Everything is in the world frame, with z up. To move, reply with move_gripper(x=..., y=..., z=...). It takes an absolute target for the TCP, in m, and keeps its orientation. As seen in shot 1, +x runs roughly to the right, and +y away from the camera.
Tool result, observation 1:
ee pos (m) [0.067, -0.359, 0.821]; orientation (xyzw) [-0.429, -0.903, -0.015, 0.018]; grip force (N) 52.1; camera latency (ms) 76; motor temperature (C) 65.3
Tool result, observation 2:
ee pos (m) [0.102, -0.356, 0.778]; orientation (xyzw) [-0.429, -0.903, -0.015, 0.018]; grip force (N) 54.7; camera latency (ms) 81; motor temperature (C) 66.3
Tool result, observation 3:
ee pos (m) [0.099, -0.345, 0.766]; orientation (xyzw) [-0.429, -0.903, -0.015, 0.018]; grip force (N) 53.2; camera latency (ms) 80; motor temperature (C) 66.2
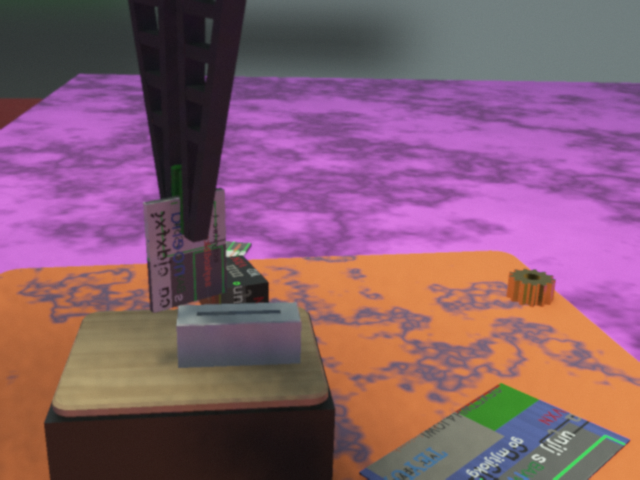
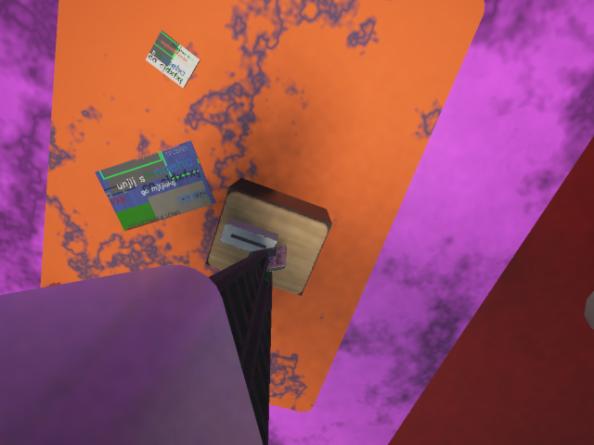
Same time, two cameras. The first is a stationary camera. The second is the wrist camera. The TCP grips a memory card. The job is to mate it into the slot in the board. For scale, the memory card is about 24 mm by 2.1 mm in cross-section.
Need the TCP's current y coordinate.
-0.345 m
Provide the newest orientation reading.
[-0.429, -0.903, -0.015, 0.018]
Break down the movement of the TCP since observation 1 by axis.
[0.032, 0.014, -0.055]
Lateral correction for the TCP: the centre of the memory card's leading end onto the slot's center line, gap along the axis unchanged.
move_gripper(x=0.113, y=-0.342, z=0.766)
